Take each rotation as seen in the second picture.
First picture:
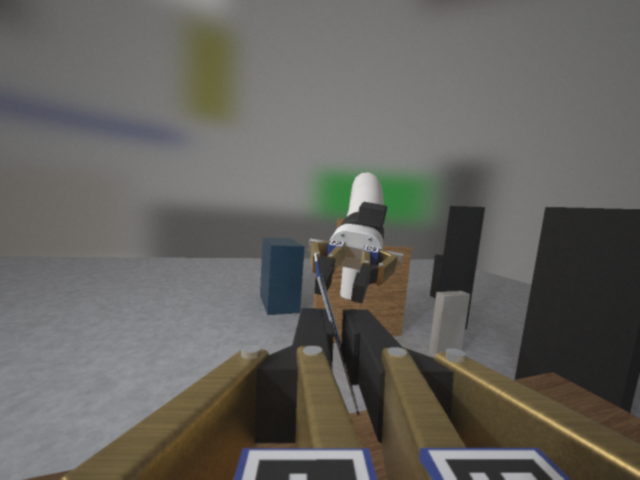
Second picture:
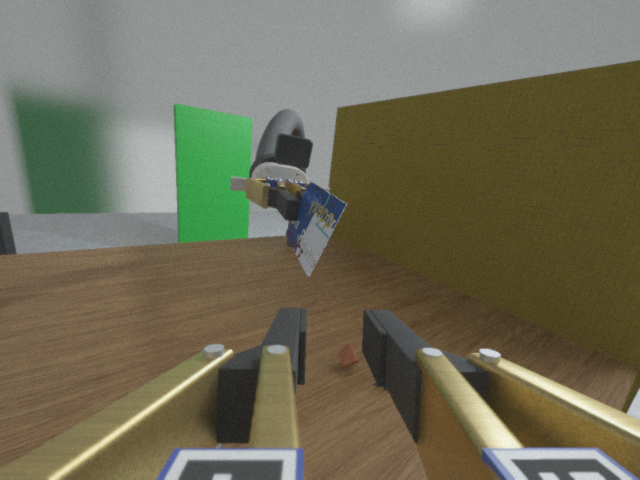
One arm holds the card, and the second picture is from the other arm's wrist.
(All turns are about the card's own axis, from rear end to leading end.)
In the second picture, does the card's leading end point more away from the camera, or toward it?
toward
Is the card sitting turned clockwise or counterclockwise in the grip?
clockwise
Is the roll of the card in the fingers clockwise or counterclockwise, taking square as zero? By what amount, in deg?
clockwise, 18 degrees
